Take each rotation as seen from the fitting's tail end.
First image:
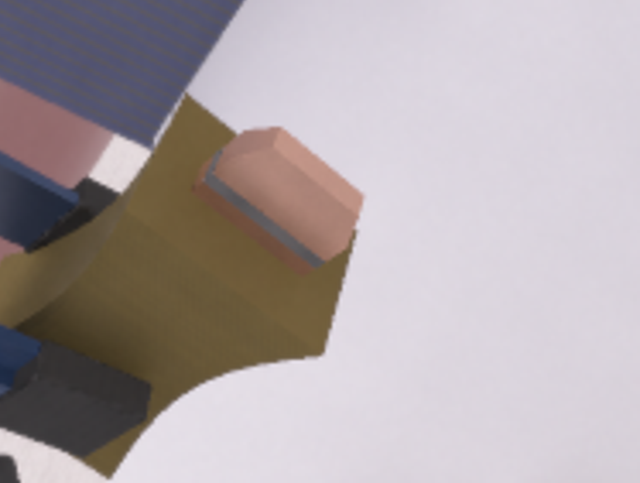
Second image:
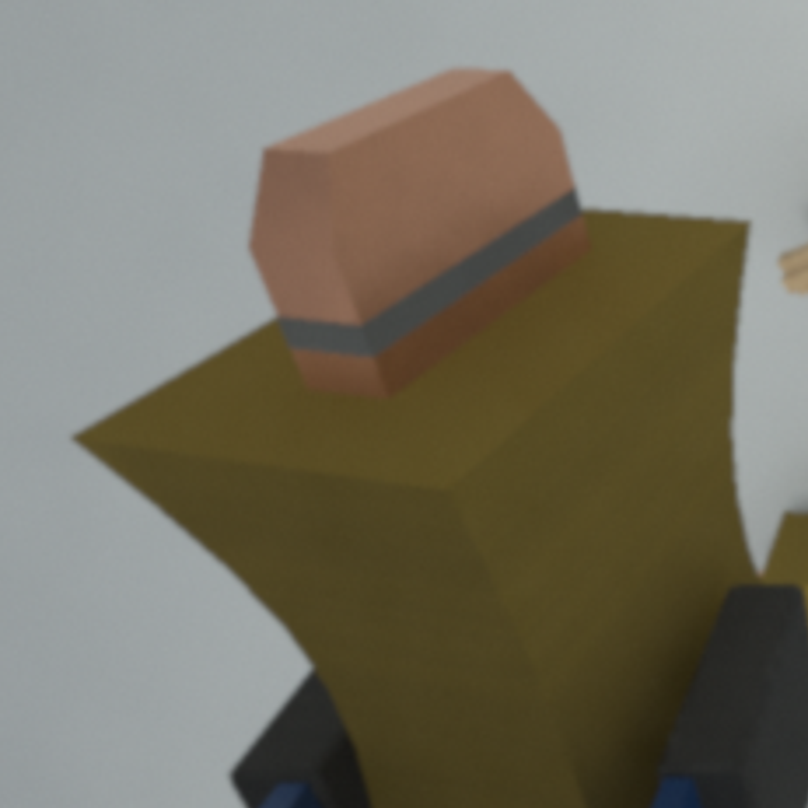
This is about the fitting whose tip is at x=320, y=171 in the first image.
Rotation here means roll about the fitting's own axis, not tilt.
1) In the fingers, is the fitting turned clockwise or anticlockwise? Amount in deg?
Anticlockwise, 12°
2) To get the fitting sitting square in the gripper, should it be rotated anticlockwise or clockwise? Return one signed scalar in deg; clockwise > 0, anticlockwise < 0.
+12
